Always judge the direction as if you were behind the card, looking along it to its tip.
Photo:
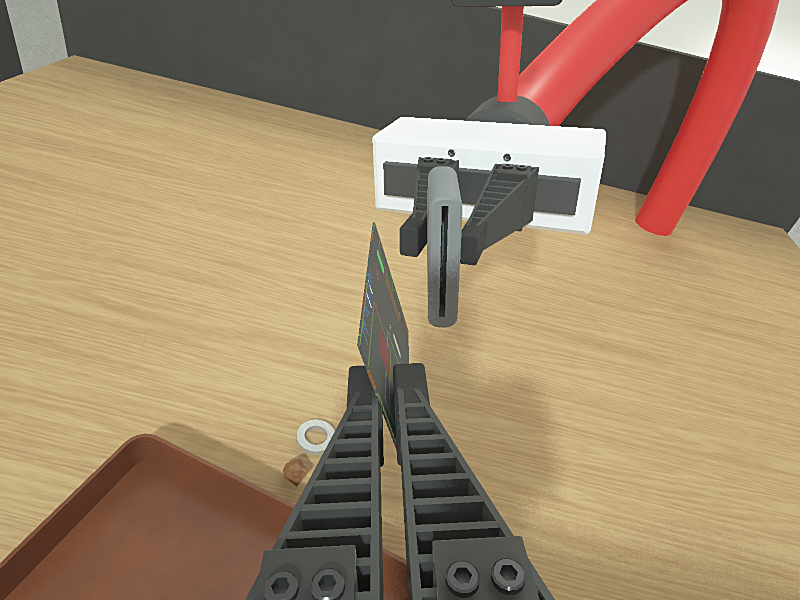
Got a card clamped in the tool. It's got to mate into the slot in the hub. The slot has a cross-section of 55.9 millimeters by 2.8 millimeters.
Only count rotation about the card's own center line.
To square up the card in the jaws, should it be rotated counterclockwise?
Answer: No
